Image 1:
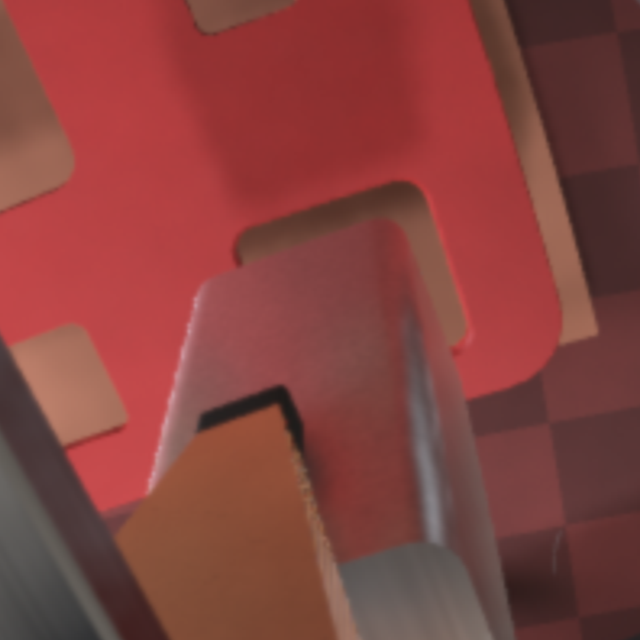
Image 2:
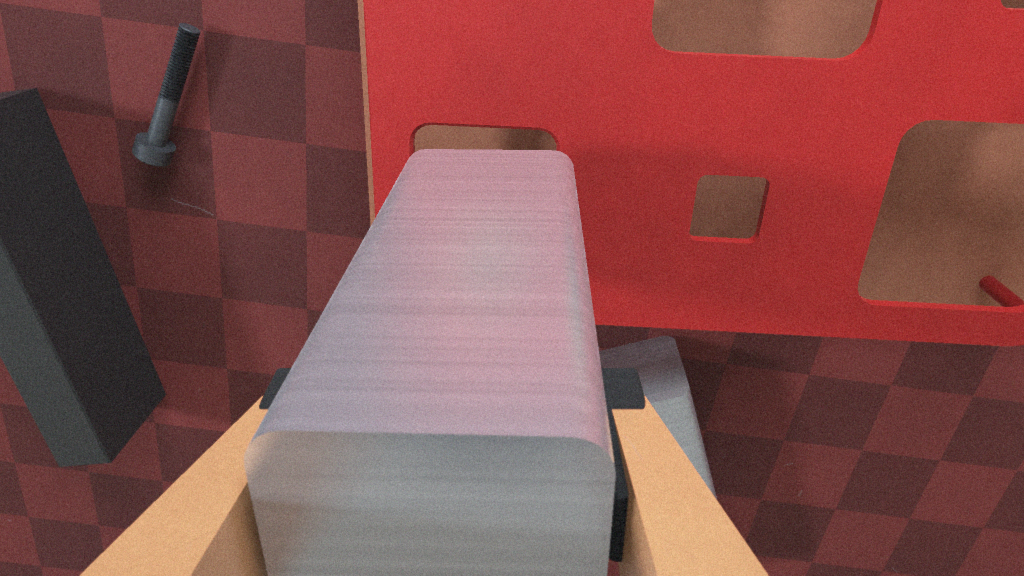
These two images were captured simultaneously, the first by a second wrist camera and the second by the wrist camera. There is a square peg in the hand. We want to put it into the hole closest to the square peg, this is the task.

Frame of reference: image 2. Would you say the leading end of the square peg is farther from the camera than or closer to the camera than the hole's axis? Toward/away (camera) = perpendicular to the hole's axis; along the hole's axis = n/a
Closer
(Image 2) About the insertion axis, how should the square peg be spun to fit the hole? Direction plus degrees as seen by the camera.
CW 2°
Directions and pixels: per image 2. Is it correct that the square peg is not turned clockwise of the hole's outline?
Yes
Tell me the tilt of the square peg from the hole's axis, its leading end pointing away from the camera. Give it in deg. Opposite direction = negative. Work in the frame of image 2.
0
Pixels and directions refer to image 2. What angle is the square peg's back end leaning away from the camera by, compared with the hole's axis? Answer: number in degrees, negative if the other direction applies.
0
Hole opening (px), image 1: (354, 291)
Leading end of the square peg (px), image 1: (331, 342)
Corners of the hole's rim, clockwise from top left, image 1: (228, 236), (418, 174), (474, 347), (296, 400)
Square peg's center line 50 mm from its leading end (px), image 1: (333, 496)
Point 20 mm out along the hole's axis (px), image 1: (358, 333)
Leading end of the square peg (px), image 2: (490, 228)
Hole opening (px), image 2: (483, 197)
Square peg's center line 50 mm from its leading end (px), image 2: (471, 347)
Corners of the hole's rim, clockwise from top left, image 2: (412, 124), (558, 131), (549, 264), (415, 257)
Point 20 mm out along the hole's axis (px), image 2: (476, 226)
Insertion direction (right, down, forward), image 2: [0.04, -0.46, 0.89]
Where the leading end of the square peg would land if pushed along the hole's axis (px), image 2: (498, 185)
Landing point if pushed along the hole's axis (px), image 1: (330, 279)
